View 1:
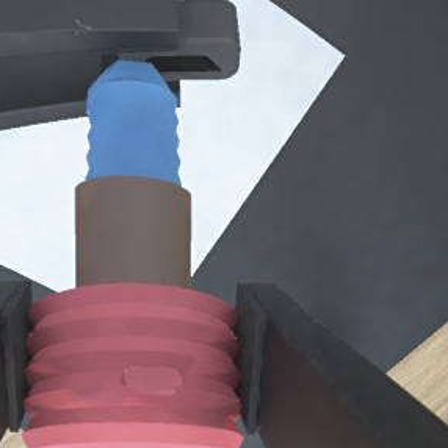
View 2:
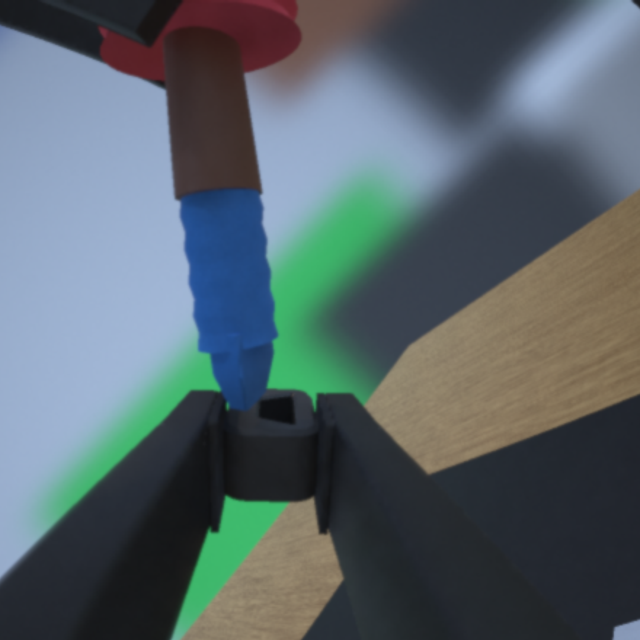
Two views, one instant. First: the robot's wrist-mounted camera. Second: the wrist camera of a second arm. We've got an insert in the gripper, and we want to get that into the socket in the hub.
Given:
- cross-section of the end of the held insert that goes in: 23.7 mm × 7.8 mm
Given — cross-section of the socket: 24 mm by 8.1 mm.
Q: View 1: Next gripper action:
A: Swing the insert's rear end 8° further from the camera, pivoting on its tip. Twist it 14° anticlockwise, as seen from its rear end. Shift the insert 12.4 mm to the right and 5.8 mm further from the camera. Then slide it straight in.
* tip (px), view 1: (133, 67)
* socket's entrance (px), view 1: (178, 65)
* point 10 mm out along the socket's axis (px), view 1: (179, 93)
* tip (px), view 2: (246, 400)
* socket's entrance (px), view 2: (277, 406)
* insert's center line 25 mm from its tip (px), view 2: (231, 279)
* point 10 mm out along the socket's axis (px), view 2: (277, 364)
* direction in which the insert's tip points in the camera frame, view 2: [0.11, 0.94, 0.32]
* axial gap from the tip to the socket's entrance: 4.8 mm
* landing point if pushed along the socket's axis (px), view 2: (246, 423)
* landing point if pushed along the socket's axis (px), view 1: (133, 53)
